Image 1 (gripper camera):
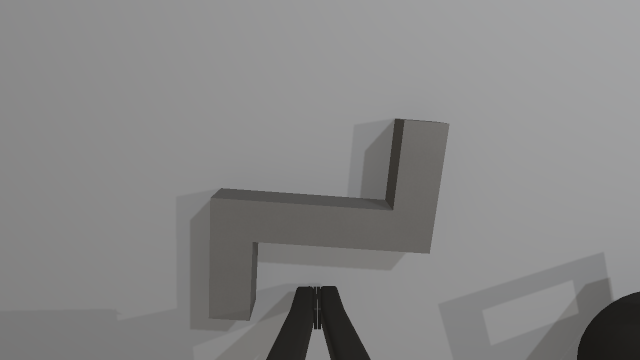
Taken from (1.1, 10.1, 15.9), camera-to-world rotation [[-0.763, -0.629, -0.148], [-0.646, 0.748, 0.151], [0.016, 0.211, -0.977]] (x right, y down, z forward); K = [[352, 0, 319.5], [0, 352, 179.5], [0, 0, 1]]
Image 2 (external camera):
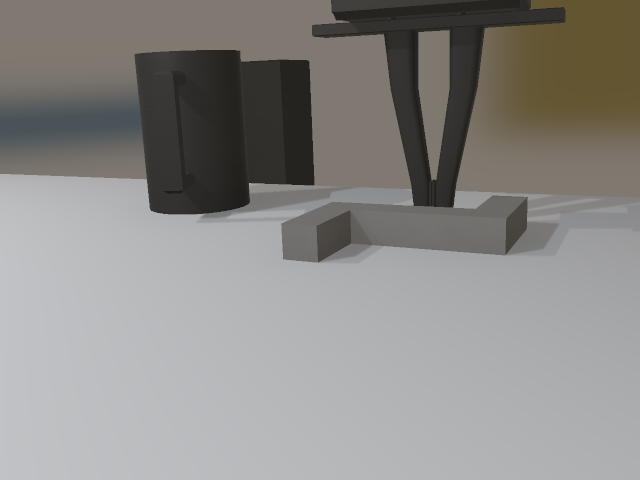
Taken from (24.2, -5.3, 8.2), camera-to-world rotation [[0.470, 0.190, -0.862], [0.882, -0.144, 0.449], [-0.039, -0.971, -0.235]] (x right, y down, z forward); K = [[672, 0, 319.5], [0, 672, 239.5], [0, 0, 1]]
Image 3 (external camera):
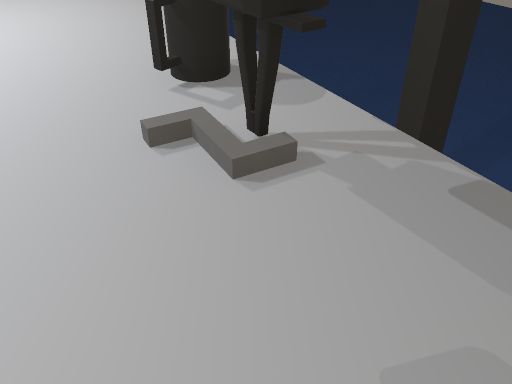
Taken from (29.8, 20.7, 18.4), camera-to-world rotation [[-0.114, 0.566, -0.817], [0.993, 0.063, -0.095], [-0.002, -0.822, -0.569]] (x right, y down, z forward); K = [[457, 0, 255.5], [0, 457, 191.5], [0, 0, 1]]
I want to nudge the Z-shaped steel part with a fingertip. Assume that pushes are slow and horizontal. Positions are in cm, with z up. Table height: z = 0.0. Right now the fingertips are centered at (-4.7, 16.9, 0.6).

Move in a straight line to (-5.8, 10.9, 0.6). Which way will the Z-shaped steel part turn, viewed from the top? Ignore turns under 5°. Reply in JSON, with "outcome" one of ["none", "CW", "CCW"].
{"outcome": "CCW"}

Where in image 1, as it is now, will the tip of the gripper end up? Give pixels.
(418, 217)

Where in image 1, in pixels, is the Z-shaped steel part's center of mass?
(322, 219)

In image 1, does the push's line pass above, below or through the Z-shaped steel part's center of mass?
Below it
